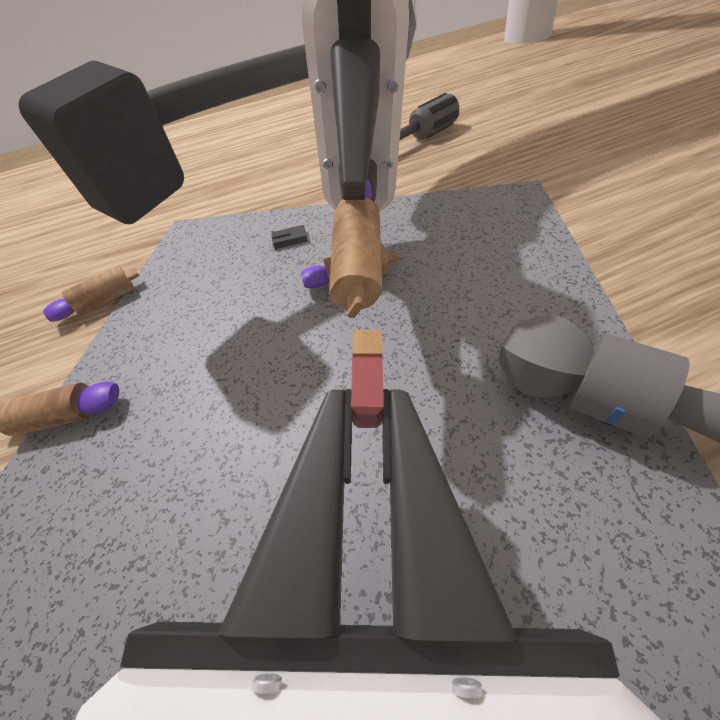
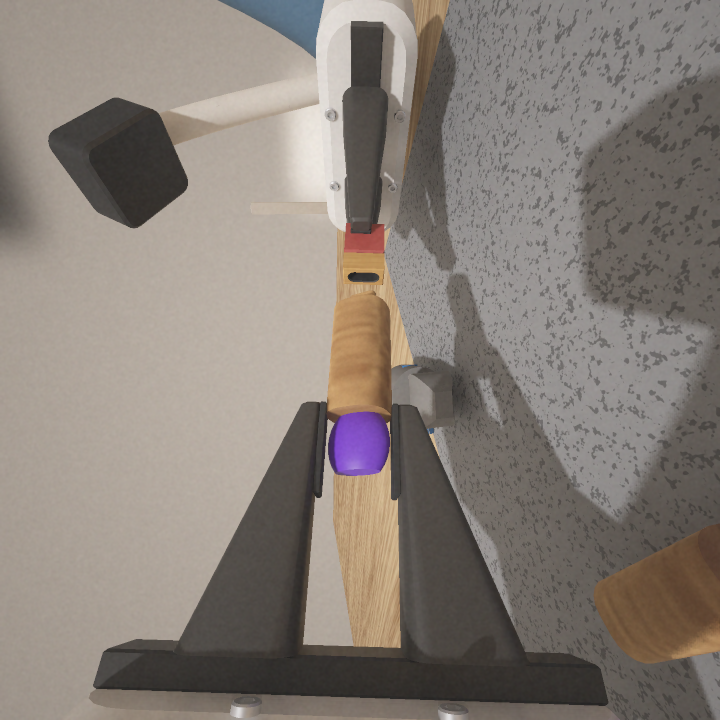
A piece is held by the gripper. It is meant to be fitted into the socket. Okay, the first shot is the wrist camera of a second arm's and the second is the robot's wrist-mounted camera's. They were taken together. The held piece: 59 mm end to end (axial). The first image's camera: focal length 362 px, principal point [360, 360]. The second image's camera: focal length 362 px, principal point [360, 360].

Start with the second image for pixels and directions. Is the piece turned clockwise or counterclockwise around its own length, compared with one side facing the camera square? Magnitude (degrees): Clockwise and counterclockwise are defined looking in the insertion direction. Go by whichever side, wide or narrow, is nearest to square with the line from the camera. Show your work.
Across its tip, its midline runs from [350, 298] to [374, 292]
Square to the camera, that would run from [349, 295] to [375, 295]
So it's rolled about 25° counterclockwise
=> counterclockwise, 25 degrees
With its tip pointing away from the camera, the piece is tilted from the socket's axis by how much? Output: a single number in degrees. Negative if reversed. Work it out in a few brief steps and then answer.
Tip at [362, 295]
50 mm back along its center line: [358, 437]
If it were straight, that would be at [358, 438]
The difference has a component of 0.5 px towards the camera
At about 1.14 px/mm, that's 0.5 / 1.14 = 0.4 mm
Its tail end leans asin(0.4 / 50) = 0° that way
=> 0
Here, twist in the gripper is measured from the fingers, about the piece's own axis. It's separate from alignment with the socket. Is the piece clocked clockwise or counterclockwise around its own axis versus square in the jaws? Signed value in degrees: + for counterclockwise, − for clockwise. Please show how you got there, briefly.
Across its tip, its midline runs from [350, 298] to [374, 292]
Square in the fingers, that would run from [349, 295] to [375, 295]
So it's rolled about 25° counterclockwise
=> 25
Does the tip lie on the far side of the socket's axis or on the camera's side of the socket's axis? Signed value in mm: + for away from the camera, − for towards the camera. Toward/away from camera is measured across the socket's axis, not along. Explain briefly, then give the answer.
The second image: tip at [362, 295], socket at [363, 277]
The first image: tip at [355, 310], socket at [367, 342]
Let g be the gap along the axis, d the offset away from the second image's camera, and s the offset to the right in the second image
s ≈ -0.1 mm
In the second image it looks 6.0 mm out along the axis: 0.73 g + 0.68 d = 6.0
In the first image it looks -4.0 mm across the axis (right is positive): 1.0 d = -4.0
Solving: g = 11.9 mm, d = -4.0 mm
=> -4.0
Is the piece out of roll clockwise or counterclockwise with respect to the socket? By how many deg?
counterclockwise, 25 degrees
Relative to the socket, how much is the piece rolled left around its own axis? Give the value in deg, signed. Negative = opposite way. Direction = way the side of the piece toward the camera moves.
25
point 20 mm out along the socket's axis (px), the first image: [367, 290]
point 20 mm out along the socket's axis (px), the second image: [362, 321]
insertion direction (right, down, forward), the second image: [0.03, -0.87, 0.50]
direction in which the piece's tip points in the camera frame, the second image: [0.03, -0.86, 0.51]
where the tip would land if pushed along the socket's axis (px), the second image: [363, 269]
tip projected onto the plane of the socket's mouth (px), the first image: [354, 342]
